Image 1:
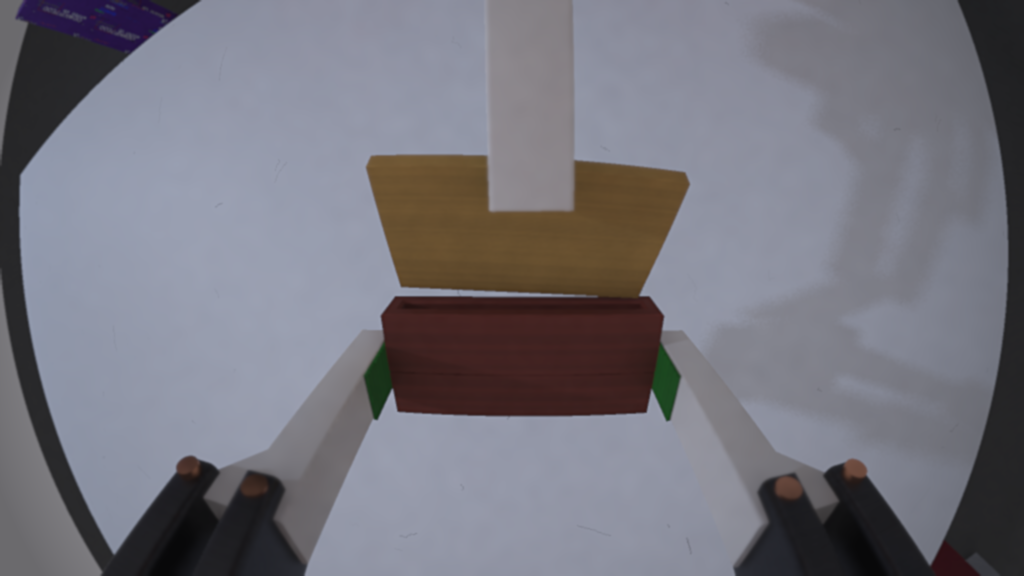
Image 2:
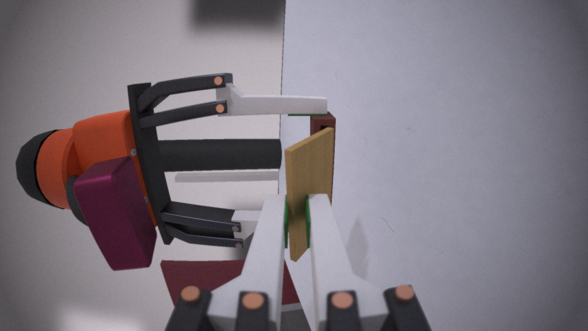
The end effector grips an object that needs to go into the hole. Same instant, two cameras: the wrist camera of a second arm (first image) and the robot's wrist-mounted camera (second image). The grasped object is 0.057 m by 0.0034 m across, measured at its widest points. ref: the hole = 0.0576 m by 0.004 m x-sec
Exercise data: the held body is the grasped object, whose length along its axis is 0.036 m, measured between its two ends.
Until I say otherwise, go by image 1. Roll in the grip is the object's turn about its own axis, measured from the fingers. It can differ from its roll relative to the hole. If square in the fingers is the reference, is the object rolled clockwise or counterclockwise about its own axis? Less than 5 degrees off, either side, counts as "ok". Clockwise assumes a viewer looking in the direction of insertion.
ok
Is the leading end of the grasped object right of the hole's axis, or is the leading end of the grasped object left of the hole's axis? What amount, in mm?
Left, 0.5 mm
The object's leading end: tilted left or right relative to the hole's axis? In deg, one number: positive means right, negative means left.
-3
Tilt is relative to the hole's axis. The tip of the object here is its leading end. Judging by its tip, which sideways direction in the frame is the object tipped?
Left
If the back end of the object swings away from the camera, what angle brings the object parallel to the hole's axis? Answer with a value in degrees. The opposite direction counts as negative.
33
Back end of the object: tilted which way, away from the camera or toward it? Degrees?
Toward the camera, 33°
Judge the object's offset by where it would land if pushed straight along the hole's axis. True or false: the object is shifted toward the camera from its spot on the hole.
False
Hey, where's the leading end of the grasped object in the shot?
(520, 287)
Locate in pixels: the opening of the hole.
(522, 304)
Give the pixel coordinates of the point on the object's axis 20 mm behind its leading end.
(525, 228)
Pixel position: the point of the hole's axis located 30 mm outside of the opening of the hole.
(522, 173)
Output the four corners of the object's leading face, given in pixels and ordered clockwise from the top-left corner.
(403, 276), (635, 287), (637, 298), (401, 287)
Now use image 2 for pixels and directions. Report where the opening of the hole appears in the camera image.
(323, 178)
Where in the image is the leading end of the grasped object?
(329, 179)
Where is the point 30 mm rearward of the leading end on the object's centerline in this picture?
(298, 207)
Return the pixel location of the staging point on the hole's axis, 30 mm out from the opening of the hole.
(330, 207)
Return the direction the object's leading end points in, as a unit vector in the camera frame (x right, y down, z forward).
[0.56, -0.36, 0.75]
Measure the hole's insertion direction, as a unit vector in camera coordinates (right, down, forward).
[0.01, -0.36, 0.93]
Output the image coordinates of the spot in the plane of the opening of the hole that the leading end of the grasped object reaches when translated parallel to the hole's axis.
(328, 177)
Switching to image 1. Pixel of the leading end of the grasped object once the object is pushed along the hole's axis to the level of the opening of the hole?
(520, 300)
